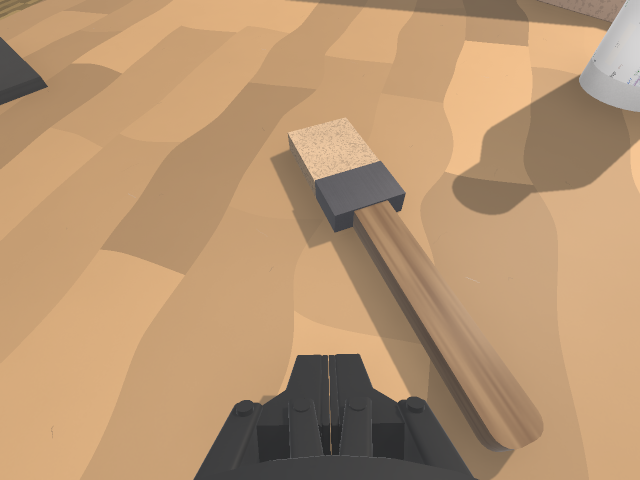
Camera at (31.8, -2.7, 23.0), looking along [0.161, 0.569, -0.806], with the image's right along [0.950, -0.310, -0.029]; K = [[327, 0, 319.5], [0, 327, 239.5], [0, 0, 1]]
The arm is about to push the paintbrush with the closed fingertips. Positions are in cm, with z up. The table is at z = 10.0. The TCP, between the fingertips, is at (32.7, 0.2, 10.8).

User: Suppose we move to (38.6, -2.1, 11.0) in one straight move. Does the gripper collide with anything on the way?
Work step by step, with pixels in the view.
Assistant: Path of the gripper's tip: (328, 374) to (514, 382)
Height above the table: 0.8 cm to 1.0 cm
After 3.0 cm, a finger hits the paintbrush at (486, 425).
Answer: Yes
